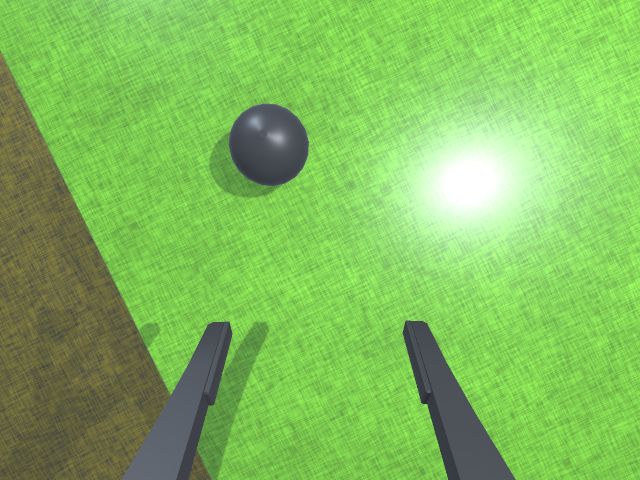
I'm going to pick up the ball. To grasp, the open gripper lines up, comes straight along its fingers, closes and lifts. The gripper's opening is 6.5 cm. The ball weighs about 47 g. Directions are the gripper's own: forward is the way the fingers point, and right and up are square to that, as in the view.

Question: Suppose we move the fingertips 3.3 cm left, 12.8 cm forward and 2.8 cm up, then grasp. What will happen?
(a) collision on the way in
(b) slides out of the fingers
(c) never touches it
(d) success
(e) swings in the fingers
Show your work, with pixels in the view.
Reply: Open fingertips: [216, 141] and [316, 141]
Their height above the table: 3.5 cm
Way in: clear.
The fingers overlap it by 2.0 cm from their tips.
Width at the pads: 5.0 cm
Once gripped, the pads press on it about 15° from head-on.
Weight: about 47 g
Center of mass: [269, 146]
The pads can hold that.
Answer: d
